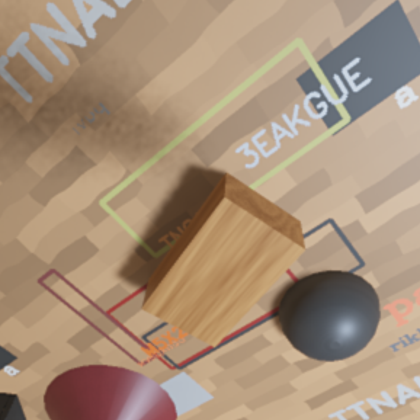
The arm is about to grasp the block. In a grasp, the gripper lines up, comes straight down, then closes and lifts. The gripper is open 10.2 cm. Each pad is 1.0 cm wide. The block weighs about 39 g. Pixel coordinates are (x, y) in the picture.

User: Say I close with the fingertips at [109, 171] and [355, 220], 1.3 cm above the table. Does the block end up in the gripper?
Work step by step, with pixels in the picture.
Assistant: Way in: clear.
The fingers overlap it by 1.1 cm from their tips.
They meet a corner or a slope.
That's too steep for friction to hold.
Answer: No.
